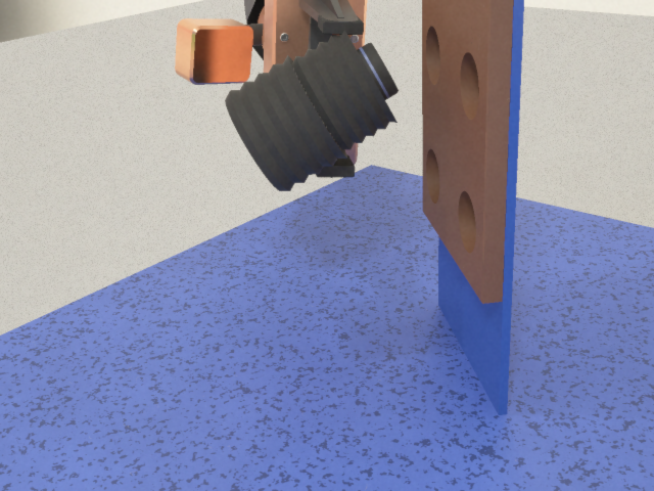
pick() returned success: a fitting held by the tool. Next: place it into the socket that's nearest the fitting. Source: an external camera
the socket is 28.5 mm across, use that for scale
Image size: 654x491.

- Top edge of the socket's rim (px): [431, 26]

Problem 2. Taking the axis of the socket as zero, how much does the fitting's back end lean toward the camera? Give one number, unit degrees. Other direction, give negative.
-9.0

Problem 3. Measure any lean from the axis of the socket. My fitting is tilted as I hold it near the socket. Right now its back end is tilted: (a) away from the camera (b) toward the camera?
a
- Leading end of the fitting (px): [385, 66]
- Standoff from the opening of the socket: 24.2 mm
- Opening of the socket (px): [432, 55]
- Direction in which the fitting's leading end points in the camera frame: [0.86, -0.49, -0.13]

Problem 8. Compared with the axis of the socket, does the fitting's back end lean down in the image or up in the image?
Down

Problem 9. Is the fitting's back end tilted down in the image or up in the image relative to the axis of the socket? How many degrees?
26.1 degrees down
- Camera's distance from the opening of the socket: 44.9 cm

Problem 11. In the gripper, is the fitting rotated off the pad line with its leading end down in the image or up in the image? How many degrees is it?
32.9 degrees up
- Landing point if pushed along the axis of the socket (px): [433, 62]
